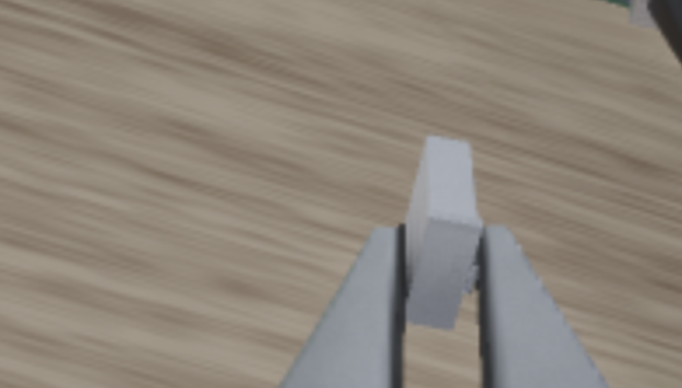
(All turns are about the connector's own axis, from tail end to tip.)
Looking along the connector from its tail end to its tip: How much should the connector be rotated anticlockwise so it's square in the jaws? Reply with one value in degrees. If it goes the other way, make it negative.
14
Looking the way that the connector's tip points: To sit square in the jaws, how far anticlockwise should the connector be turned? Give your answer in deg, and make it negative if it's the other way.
14
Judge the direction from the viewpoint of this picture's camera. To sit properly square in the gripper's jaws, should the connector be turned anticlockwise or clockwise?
anticlockwise
